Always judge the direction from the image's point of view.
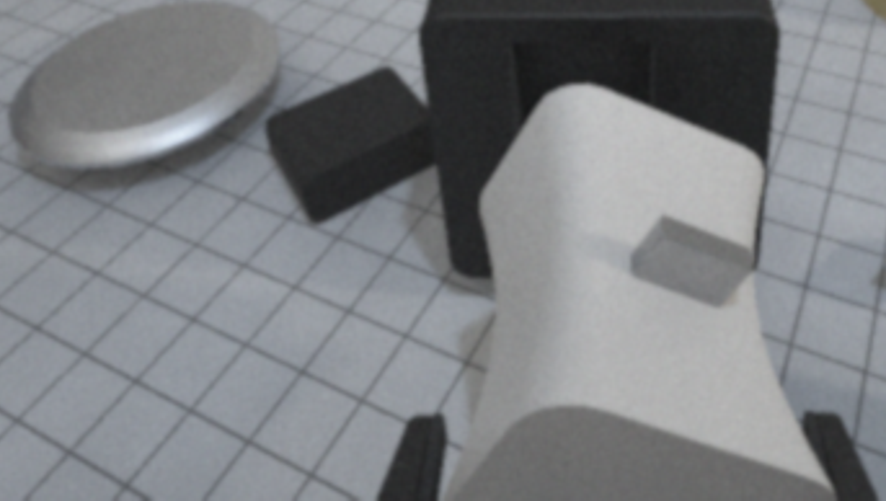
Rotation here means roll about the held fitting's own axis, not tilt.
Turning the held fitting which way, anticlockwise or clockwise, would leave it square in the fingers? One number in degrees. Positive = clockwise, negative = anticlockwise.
-29
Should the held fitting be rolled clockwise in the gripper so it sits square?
No
